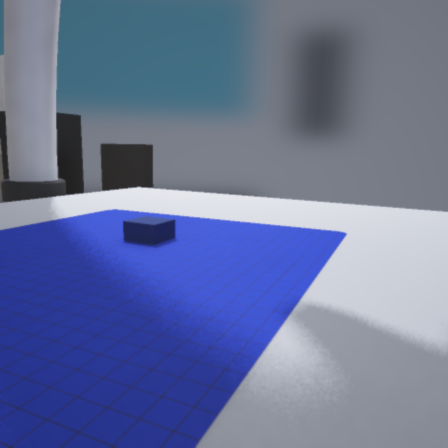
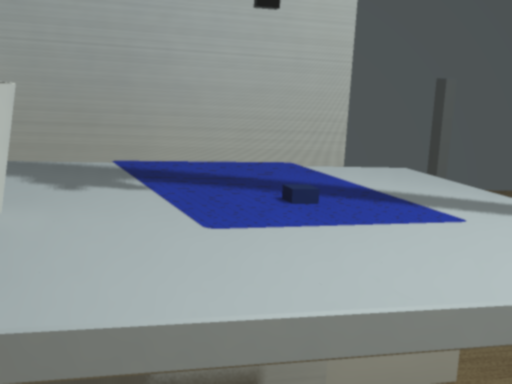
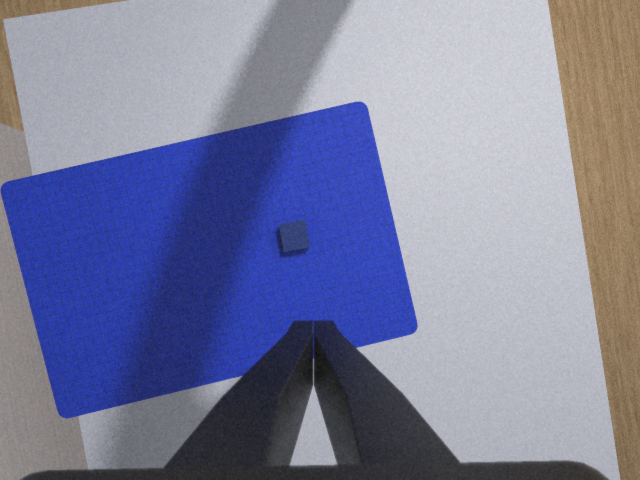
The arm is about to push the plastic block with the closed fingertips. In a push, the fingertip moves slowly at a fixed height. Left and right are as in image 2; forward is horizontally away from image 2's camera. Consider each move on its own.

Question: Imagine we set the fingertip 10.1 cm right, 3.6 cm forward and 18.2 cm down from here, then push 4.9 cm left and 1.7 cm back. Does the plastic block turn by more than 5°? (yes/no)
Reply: yes

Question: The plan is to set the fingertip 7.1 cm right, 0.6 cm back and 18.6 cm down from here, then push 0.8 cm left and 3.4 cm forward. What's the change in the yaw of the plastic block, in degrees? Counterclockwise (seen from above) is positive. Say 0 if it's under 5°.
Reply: 40

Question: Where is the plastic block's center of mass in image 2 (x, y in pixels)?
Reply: (300, 194)

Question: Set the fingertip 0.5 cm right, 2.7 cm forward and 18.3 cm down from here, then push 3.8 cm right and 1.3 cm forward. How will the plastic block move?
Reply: It slides, and turns clockwise by about 35° (seen from above).

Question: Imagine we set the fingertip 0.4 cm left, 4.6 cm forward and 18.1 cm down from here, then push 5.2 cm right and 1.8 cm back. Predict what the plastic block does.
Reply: It slides, and turns clockwise by about 10° (seen from above).

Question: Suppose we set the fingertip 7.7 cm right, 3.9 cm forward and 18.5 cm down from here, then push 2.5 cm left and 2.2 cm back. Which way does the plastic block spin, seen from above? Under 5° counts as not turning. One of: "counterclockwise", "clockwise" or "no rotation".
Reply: clockwise
